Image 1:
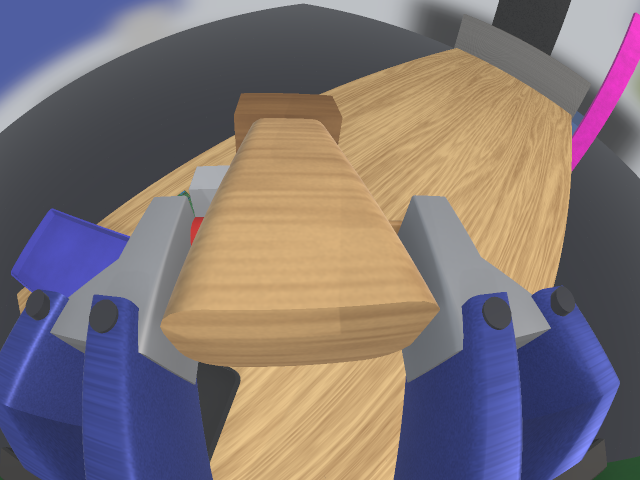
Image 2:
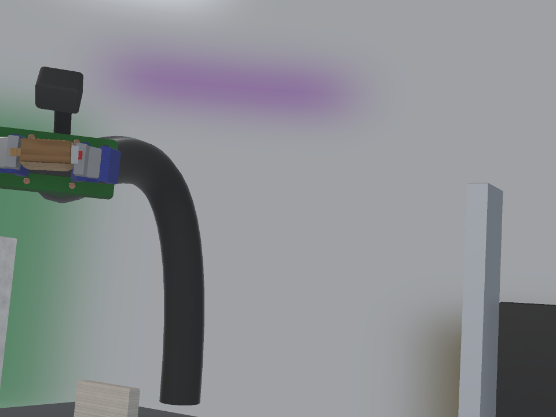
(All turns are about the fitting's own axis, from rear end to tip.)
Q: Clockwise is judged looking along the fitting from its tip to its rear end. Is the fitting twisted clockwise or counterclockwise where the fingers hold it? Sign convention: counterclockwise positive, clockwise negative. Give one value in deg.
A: 4
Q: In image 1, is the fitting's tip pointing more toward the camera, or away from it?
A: away
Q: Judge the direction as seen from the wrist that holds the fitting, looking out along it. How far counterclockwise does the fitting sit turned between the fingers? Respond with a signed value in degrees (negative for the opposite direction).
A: -4
